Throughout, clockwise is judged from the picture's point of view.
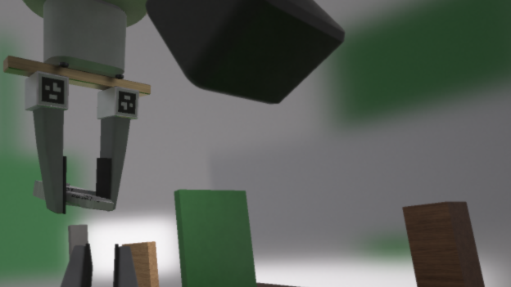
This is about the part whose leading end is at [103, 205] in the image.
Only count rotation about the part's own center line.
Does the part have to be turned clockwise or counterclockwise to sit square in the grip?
counterclockwise
